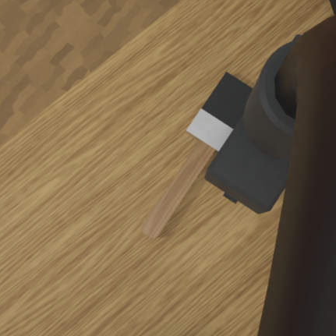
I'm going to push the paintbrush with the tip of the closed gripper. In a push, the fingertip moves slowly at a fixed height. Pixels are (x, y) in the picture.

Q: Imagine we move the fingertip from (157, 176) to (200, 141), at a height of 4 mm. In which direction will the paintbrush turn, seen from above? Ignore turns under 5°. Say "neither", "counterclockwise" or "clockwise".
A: neither
